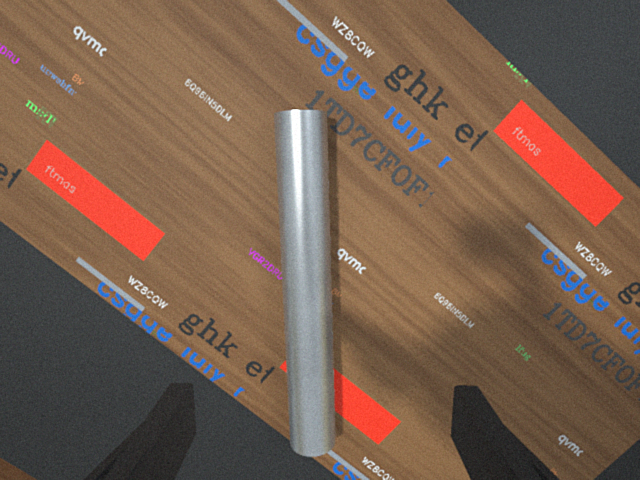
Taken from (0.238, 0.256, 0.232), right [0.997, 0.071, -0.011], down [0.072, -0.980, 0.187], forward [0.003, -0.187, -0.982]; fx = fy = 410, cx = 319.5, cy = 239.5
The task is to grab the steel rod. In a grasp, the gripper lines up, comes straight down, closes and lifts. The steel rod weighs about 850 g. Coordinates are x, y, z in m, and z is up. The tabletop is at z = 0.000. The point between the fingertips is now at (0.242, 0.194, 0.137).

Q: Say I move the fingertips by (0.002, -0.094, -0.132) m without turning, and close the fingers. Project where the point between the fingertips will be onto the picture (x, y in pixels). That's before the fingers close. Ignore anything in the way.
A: (315, 421)

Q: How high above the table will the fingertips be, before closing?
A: 0.005 m

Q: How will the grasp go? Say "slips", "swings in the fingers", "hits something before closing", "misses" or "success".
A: swings in the fingers
